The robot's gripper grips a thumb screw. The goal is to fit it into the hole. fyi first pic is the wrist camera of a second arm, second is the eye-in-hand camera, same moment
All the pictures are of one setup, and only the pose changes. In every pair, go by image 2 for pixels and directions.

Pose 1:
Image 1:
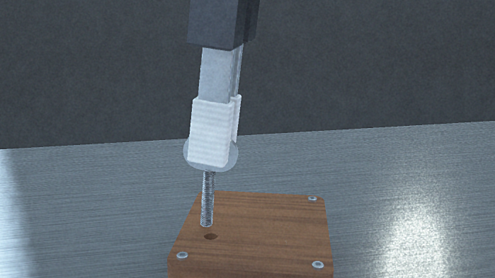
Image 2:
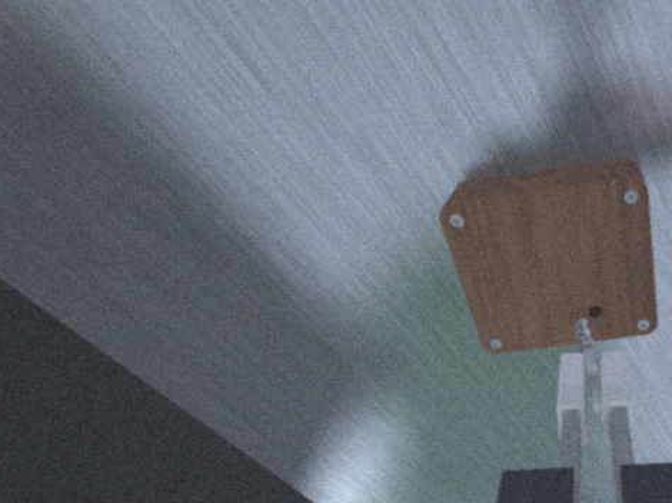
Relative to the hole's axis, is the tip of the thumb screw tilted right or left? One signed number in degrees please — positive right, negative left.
-6

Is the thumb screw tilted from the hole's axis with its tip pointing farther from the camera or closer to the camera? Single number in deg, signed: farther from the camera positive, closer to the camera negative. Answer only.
+6

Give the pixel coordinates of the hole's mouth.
(595, 312)

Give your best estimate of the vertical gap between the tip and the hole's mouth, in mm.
2.2 mm

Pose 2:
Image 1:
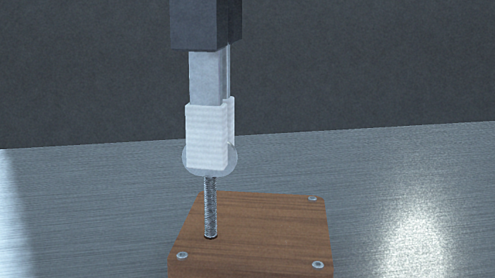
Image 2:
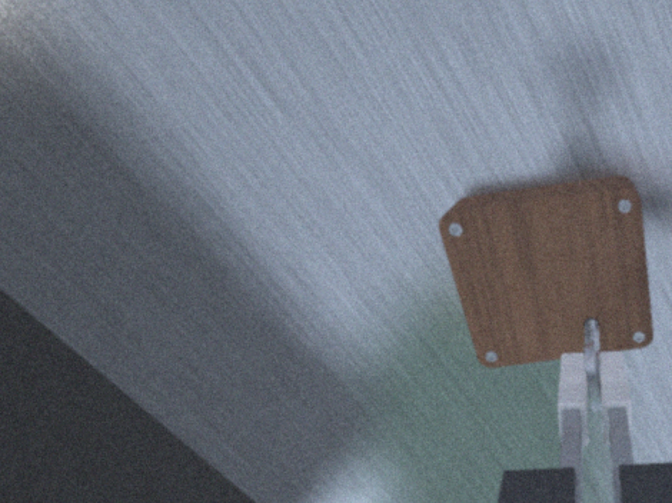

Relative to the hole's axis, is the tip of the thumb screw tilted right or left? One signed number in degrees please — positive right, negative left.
0

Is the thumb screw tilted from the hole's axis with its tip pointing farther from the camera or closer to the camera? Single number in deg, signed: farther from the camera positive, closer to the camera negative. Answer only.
0

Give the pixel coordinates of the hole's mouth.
(591, 323)

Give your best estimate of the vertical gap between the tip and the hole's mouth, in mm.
0.6 mm

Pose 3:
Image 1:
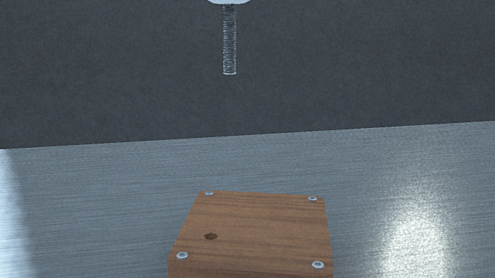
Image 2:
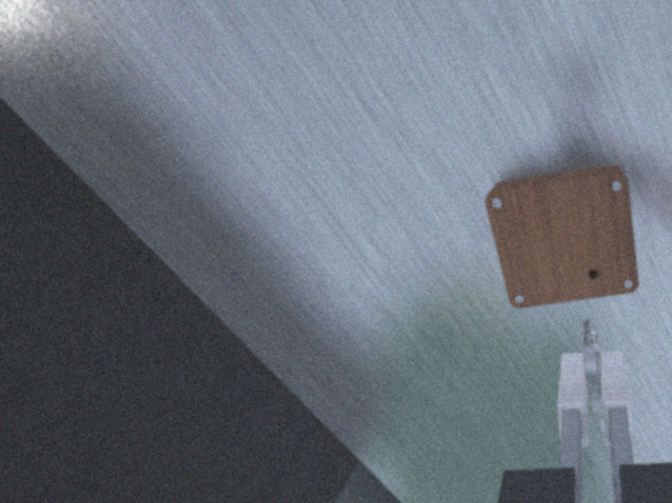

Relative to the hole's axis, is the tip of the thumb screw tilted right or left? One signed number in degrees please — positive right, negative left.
-1

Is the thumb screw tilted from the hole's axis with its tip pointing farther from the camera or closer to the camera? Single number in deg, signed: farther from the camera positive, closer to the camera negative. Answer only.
0

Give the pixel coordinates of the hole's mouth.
(593, 274)

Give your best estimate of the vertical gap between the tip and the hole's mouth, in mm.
65.3 mm

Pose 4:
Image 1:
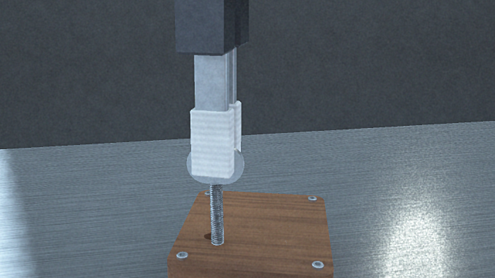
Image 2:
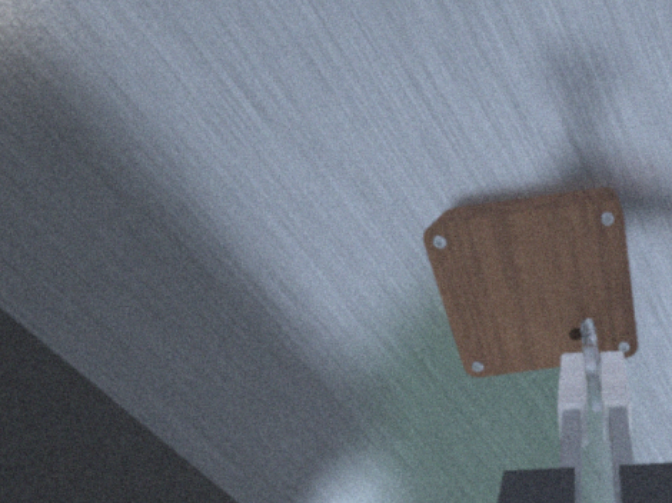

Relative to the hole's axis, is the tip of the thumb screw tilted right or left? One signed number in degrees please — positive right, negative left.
-2

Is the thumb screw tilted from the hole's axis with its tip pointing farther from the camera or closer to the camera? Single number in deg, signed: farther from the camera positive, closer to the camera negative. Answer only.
0

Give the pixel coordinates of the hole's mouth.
(576, 334)

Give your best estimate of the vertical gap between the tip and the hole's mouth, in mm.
0.2 mm
